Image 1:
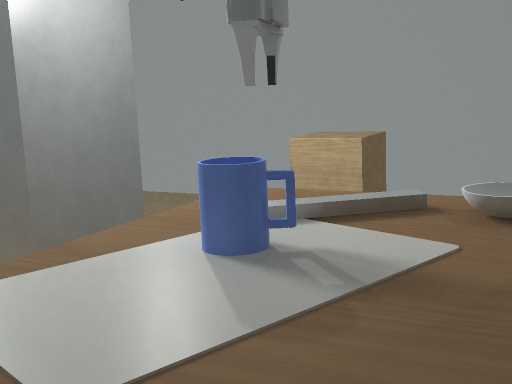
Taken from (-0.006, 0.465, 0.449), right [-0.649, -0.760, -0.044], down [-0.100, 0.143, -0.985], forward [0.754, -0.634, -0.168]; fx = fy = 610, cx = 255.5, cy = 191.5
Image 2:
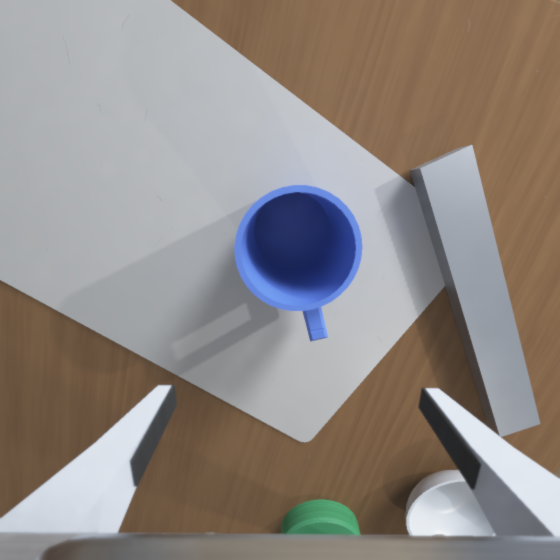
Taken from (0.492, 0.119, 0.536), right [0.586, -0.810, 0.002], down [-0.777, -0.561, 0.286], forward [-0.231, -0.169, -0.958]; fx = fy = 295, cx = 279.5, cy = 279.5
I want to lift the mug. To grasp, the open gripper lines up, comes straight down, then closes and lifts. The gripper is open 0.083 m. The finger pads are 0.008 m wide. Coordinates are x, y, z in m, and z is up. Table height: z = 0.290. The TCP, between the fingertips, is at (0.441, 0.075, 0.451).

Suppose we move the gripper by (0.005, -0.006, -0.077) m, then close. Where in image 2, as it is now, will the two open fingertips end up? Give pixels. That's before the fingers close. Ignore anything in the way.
(232, 307) and (373, 309)

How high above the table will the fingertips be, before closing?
0.084 m

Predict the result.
A finger catches its edge, and pushes it aside.
